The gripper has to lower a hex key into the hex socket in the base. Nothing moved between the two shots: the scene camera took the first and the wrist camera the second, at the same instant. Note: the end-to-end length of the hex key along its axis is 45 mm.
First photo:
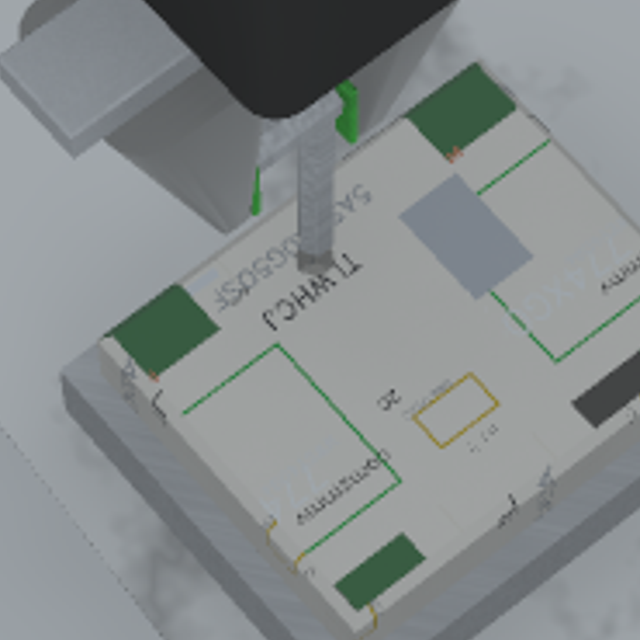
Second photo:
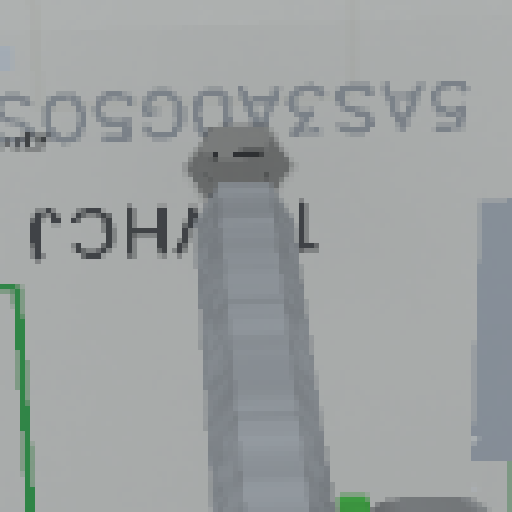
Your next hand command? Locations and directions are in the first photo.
It's lined up and straight, so slide it straight in.
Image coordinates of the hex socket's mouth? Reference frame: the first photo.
(314, 258)
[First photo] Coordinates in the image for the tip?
(315, 240)
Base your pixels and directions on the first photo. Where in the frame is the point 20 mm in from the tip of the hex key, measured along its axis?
(315, 179)
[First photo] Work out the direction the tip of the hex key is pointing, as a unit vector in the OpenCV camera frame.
[0.00, 0.30, 0.95]
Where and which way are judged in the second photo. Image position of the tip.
(243, 218)
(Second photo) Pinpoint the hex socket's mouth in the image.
(238, 170)
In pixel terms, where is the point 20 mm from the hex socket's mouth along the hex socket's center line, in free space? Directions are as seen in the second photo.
(255, 327)
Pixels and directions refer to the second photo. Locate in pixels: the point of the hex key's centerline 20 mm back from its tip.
(260, 388)
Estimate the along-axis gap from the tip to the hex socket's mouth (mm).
6 mm
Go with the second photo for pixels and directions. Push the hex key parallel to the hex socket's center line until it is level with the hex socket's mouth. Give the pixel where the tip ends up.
(239, 173)
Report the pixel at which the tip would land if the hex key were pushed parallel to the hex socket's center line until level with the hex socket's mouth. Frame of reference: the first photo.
(315, 259)
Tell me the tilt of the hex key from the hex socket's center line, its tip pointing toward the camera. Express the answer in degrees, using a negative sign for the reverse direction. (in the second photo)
0
